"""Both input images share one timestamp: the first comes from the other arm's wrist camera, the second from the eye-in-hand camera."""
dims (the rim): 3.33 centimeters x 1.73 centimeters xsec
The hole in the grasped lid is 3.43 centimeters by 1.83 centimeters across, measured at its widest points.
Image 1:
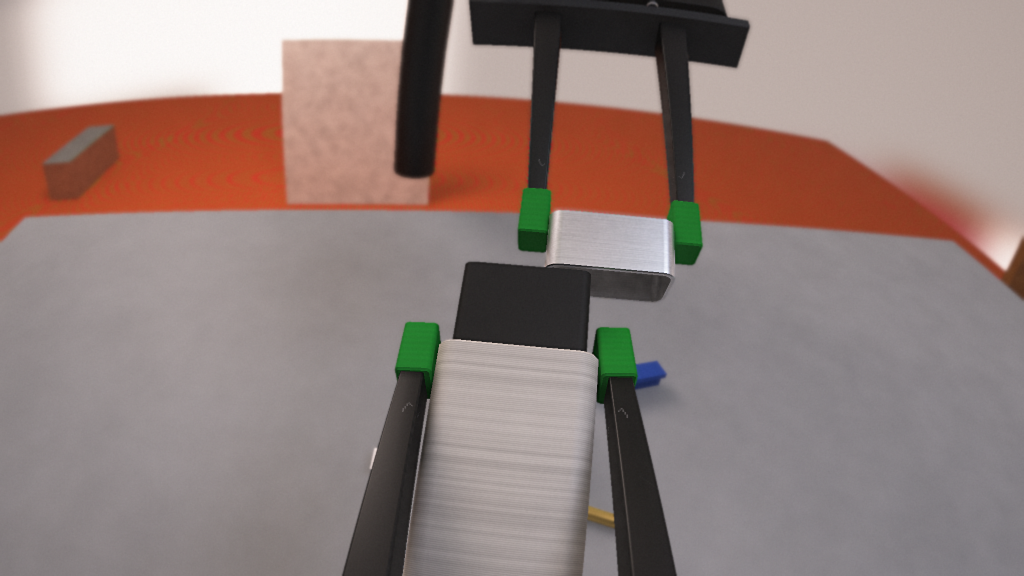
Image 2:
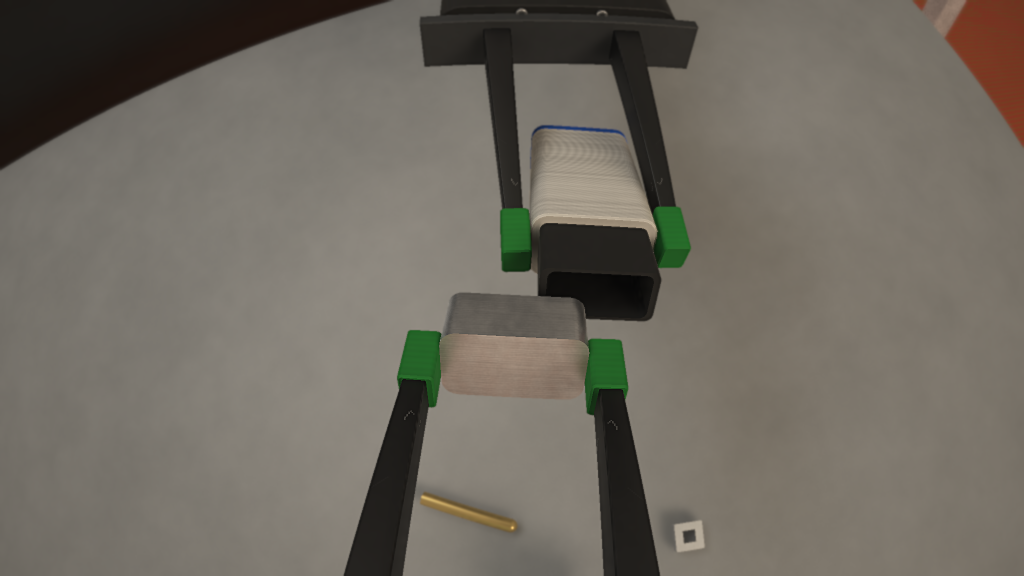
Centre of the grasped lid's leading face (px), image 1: [607, 285]
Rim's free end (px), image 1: [527, 281]
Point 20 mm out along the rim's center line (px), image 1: [534, 220]
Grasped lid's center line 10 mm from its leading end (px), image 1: [609, 254]
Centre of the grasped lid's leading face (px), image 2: [515, 325]
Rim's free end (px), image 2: [598, 295]
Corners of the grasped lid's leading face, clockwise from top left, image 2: [447, 290], [586, 297], [578, 356], [450, 350]
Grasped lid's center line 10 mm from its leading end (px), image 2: [514, 349]
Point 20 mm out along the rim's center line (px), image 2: [605, 346]
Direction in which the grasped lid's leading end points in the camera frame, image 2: [0.03, -0.56, 0.83]
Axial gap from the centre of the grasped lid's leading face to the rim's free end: 5 mm
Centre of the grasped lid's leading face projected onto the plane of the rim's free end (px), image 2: [516, 313]
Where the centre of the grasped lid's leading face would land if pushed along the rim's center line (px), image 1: [607, 300]

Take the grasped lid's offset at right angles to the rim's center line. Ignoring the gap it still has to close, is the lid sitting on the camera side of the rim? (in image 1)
No

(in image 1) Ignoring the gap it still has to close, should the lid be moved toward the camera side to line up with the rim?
Yes

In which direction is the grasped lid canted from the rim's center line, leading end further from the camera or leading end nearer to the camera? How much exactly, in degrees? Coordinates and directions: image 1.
3° further

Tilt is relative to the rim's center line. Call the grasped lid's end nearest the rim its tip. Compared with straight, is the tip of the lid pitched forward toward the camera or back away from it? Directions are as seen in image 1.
The tip is pitched back away from the camera.

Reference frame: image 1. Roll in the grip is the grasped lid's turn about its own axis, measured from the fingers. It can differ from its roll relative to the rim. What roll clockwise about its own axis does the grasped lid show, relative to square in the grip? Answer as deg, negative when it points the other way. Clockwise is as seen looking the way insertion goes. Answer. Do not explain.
0

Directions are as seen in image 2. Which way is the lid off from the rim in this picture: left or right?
left

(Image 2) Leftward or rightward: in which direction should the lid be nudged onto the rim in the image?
Rightward
